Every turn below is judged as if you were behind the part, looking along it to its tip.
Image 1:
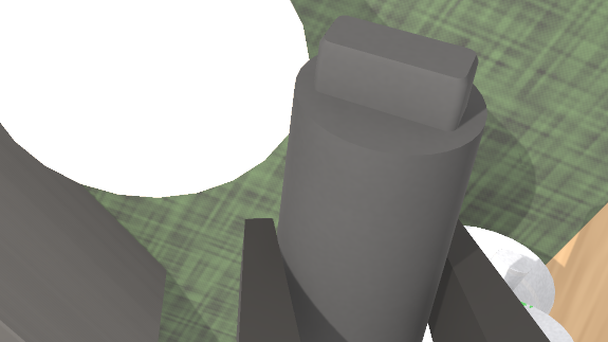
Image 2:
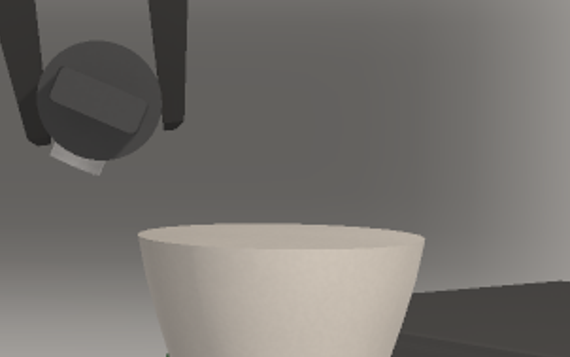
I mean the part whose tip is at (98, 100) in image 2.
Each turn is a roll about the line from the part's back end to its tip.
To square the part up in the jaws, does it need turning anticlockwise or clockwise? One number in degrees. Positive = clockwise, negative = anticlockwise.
30

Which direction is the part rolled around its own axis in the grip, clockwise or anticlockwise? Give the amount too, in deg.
30 deg anticlockwise
